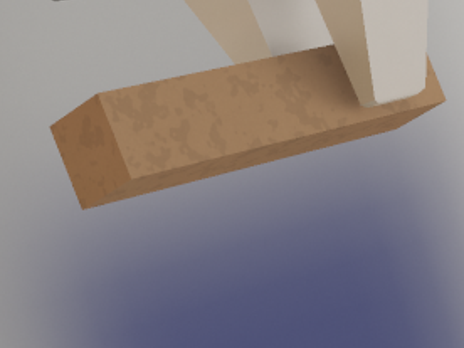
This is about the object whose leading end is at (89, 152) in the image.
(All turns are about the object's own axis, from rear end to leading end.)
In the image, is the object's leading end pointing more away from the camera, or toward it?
toward
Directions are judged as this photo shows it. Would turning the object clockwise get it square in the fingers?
yes
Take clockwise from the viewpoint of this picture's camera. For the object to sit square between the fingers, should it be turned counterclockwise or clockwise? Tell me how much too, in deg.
5.3° clockwise
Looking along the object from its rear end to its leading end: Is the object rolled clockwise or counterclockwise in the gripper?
clockwise
